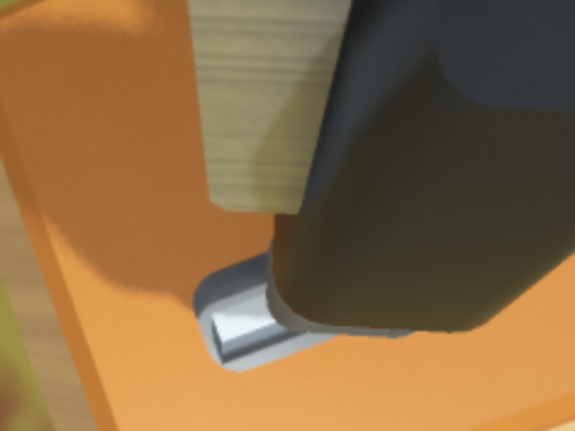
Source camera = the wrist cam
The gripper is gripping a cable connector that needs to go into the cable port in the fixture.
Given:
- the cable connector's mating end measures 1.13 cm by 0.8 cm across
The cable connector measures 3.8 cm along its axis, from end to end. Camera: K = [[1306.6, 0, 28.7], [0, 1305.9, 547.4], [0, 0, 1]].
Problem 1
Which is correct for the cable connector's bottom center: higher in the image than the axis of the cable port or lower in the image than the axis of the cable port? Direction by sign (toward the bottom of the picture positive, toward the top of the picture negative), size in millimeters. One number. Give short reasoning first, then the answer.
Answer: Bottom at (347, 279), cable port at (271, 305)
Gap along the axis ≈ 11.2 mm
Pushed straight in, it lands at (334, 314)
Its miss has a component of 10.7 px toward the bottom of the picture
Scale that way ≈ 12.73 px/mm
Offset = 10.7 / 12.73 = 0.8 mm
Final answer: 0.8
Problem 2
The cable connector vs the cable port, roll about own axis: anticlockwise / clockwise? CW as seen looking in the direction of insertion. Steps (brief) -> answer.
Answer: Across its bottom, its midline runs from (266, 274) to (428, 285)
Matched to the cable port, that would run from (271, 306) to (423, 253)
So it's rolled about 23° clockwise
Final answer: Clockwise
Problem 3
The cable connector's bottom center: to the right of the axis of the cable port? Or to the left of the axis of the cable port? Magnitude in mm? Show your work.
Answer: Bottom at (347, 279), cable port at (271, 305)
Gap along the axis ≈ 11.2 mm
Pushed straight in, it lands at (334, 314)
Its miss has a component of 62.7 px to the right
Scale that way ≈ 13.09 px/mm
Offset = 62.7 / 13.09 = 4.8 mm
Final answer: 4.8 mm right
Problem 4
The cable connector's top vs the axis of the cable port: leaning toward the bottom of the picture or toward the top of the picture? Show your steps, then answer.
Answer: Bottom at (347, 279)
30 mm back along its center line: (500, 81)
If it were straight, that would be at (407, 126)
The difference has a component of 42.8 px toward the top of the picture
At about 21.24 px/mm, that's 42.8 / 21.24 = 2.0 mm
Its top leans asin(2.0 / 30) = 4° that way, so its bottom points toward the bottom of the picture
Final answer: Up
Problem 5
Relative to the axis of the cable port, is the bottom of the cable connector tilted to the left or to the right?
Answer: Left
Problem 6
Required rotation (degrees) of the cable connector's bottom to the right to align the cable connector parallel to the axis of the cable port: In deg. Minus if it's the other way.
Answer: 8
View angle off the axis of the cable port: 13°
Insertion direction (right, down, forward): [0.15, 0.03, 0.99]
